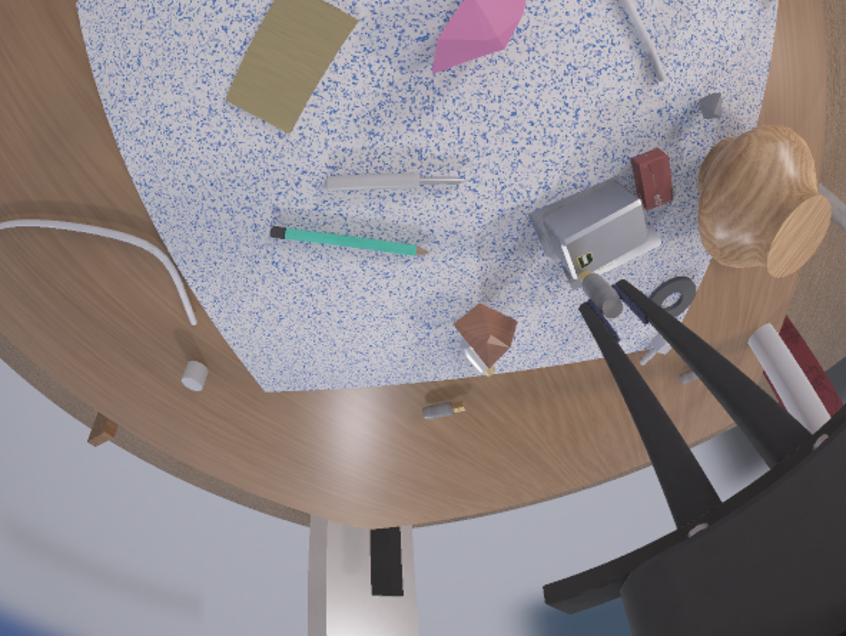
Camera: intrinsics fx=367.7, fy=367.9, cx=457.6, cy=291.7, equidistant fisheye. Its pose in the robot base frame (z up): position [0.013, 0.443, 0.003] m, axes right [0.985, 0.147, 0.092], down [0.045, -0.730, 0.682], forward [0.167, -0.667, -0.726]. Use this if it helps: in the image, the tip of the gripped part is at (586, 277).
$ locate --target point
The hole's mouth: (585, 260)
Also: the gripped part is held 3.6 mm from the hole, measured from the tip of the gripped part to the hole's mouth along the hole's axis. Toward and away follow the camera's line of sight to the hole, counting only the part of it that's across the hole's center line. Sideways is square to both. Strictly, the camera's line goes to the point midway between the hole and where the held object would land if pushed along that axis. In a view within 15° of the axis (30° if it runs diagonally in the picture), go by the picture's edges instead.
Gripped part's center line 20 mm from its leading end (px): (598, 290)
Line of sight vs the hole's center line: 47°
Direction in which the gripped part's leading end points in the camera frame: [0.00, -0.38, 0.92]
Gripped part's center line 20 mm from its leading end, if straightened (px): (602, 300)
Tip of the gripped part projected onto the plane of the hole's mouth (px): (583, 273)

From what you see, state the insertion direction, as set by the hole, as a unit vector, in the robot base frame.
[-0.10, -0.07, -0.99]

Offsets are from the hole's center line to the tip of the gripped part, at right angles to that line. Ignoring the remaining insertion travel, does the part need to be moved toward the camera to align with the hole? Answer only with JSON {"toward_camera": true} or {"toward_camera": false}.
{"toward_camera": true}

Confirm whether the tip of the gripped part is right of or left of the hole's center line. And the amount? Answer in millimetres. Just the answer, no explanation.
6 mm left

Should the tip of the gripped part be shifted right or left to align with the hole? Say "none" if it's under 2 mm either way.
Right

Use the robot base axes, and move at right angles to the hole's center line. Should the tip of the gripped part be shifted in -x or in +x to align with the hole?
-x

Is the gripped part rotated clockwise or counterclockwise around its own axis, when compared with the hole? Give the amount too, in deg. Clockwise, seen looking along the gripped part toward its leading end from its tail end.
Hard to tell from this view: somewhere between 25° clockwise and 9° counterclockwise. A closer look or another angle would help.

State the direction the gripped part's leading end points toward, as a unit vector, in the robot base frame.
[0.14, -0.34, -0.93]

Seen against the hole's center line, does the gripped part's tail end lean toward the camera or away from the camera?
Toward

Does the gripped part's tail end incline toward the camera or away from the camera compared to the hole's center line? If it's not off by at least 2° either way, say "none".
Toward
